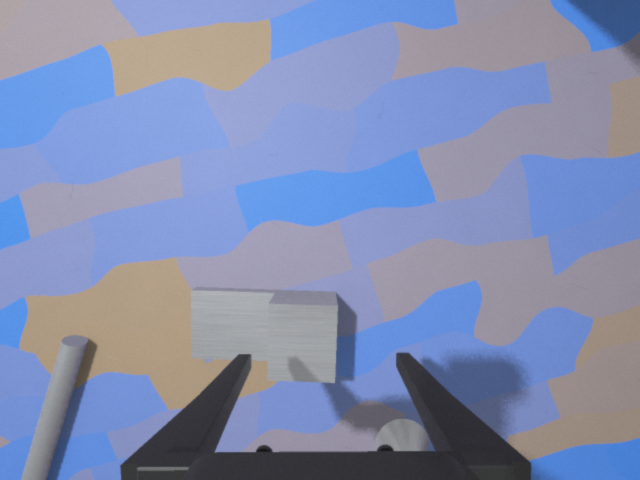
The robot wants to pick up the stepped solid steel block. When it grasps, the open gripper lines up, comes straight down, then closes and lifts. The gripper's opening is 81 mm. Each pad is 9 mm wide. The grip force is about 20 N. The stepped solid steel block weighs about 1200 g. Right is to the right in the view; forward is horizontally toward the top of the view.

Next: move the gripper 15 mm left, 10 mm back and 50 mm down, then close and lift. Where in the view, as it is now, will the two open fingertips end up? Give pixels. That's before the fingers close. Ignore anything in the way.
(247, 339) and (358, 338)

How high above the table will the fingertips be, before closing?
36 mm

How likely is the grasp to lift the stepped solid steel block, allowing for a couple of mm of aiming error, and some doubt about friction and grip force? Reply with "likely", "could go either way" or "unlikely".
could go either way
